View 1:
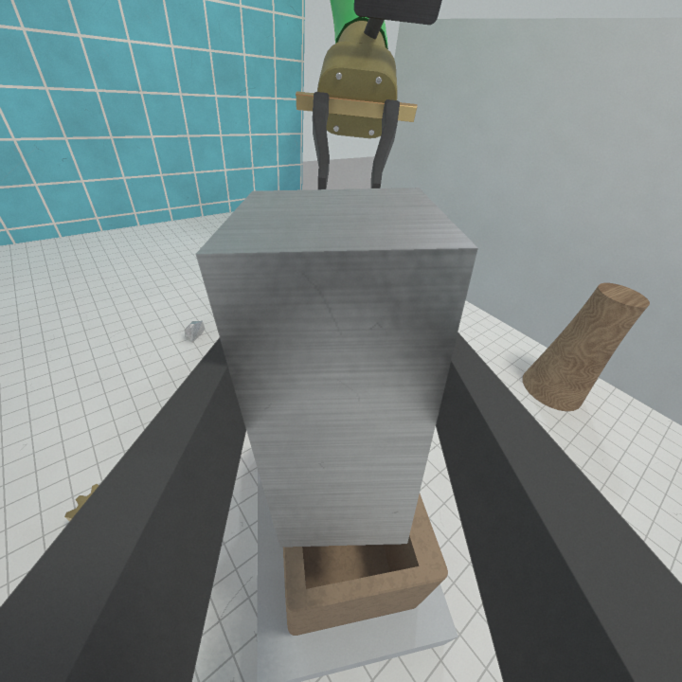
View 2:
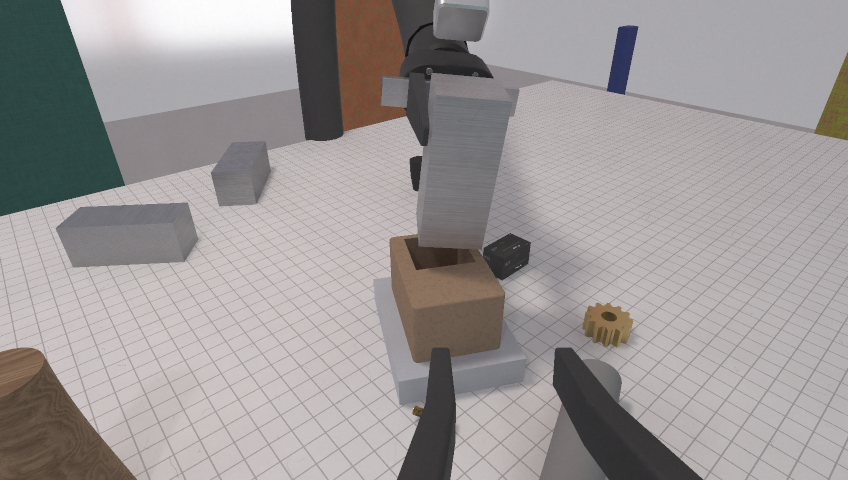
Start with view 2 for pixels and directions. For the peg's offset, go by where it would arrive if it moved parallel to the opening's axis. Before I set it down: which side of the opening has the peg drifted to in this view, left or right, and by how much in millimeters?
Right, 6.1 millimeters
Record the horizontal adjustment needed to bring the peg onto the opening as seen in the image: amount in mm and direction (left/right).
6.1 mm left
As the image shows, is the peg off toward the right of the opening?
Yes
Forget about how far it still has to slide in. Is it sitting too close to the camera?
Yes
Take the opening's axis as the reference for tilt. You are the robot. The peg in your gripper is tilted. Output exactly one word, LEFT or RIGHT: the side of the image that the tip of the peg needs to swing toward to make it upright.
RIGHT
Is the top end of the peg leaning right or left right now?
Right
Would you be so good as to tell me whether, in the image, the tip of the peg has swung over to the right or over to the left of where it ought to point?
It has swung 6° over to the left.
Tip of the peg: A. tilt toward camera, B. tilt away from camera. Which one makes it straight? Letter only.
A
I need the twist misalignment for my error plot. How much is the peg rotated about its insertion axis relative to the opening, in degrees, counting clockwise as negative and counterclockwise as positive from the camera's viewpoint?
-10°
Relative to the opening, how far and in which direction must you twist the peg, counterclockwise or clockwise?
Twist it 10° counterclockwise.
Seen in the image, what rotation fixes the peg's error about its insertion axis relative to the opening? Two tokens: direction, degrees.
anticlockwise 10
